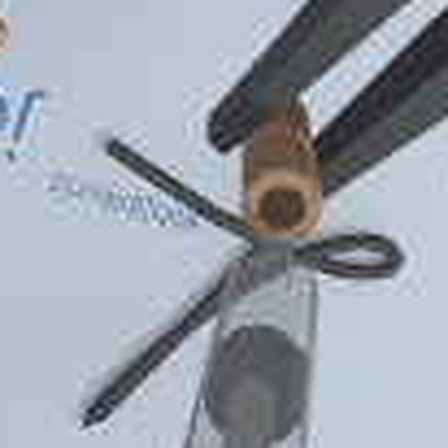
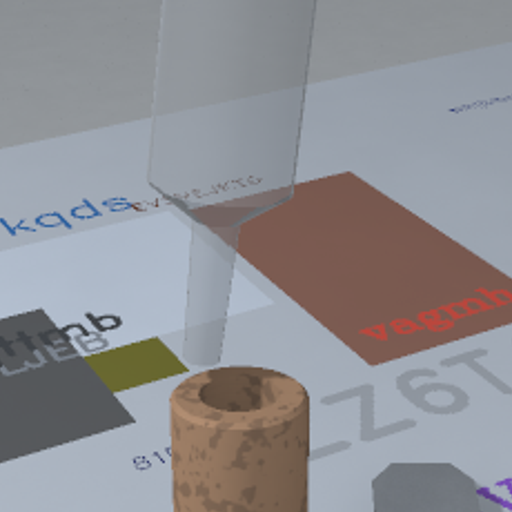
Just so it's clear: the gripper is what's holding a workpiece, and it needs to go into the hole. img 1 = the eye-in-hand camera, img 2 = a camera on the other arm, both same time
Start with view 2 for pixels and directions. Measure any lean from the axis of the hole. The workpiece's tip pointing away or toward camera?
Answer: toward
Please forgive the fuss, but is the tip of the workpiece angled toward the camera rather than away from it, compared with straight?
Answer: Yes
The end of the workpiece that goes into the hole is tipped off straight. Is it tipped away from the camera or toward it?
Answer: toward
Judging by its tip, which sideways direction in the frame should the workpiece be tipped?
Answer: Right
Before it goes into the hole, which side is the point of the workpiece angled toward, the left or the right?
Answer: It's angled toward the left.
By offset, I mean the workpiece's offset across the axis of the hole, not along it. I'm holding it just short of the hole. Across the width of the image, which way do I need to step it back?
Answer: To the right.
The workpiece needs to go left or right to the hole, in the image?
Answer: Right
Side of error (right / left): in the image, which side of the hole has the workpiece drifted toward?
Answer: Left
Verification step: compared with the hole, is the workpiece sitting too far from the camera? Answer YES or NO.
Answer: YES
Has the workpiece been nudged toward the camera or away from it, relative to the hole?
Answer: Away from it
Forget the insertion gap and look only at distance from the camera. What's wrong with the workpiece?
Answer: Too far from the camera.
